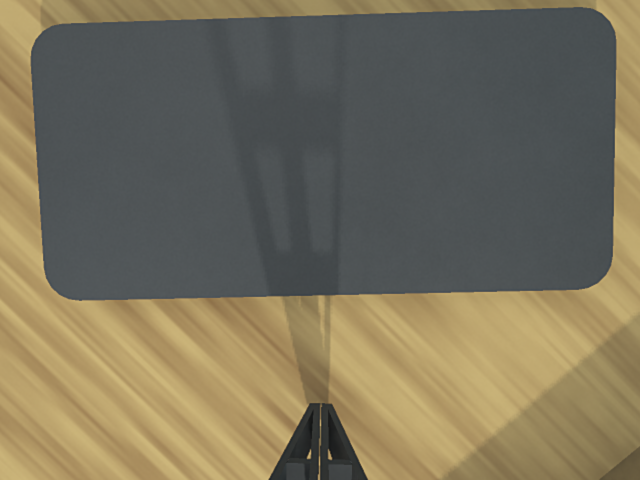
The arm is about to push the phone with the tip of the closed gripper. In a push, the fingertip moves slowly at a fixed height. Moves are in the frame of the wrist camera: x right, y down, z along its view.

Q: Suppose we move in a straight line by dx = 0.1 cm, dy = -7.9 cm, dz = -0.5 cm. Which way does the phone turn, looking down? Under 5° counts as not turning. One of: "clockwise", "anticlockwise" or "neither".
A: neither
